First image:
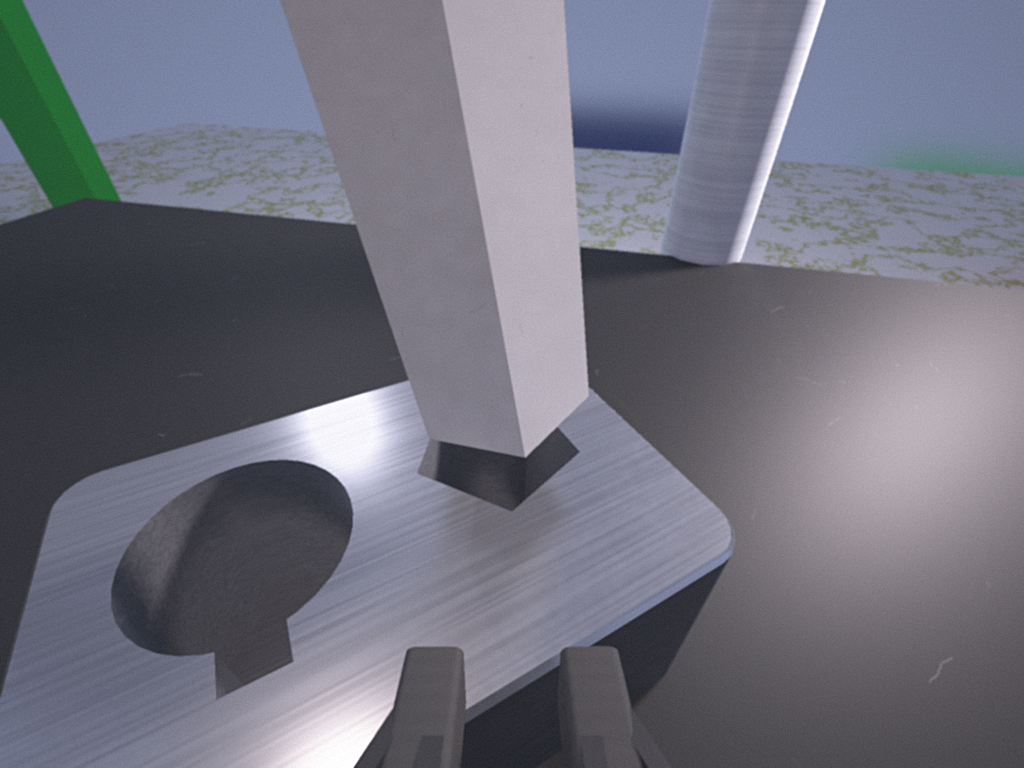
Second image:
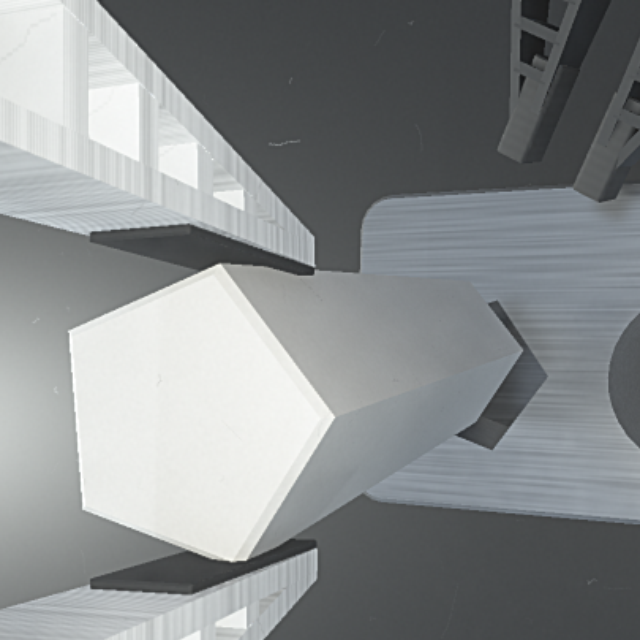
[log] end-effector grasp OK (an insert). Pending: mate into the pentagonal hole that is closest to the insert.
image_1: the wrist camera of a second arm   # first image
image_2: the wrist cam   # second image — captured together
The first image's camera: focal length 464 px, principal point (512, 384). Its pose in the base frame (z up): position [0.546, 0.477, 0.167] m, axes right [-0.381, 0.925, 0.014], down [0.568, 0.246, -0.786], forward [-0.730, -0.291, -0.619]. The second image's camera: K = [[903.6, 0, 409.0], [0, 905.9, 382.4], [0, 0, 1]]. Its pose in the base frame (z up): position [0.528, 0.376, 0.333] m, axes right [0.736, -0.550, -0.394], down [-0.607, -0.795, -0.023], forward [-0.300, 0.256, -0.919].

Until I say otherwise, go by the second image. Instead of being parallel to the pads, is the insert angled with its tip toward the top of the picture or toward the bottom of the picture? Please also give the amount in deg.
6° up

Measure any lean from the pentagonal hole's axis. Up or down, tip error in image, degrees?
Up 6°

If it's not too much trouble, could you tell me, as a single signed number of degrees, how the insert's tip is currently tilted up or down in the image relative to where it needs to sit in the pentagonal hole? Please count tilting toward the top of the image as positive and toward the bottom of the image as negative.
+6°

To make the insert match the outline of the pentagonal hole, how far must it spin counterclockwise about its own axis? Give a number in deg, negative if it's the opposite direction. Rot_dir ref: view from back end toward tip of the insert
-3

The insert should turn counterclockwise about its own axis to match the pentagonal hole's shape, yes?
No

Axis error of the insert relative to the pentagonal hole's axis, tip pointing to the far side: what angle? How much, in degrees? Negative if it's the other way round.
8

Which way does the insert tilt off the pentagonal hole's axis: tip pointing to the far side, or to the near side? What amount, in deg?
8° to the far side
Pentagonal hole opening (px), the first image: (496, 443)
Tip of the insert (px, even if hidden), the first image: (505, 405)
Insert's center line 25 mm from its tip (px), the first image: (487, 318)
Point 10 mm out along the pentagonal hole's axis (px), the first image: (496, 417)
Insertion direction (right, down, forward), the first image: [-0.01, 0.79, 0.62]
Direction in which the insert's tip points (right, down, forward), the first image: [0.15, 0.80, 0.58]
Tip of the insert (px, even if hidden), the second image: (451, 352)
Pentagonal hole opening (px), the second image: (471, 374)
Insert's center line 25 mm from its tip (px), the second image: (428, 358)
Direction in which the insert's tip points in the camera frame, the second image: [0.28, -0.09, 0.95]
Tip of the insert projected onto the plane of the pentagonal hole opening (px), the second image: (473, 355)
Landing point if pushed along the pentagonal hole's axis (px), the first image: (504, 456)
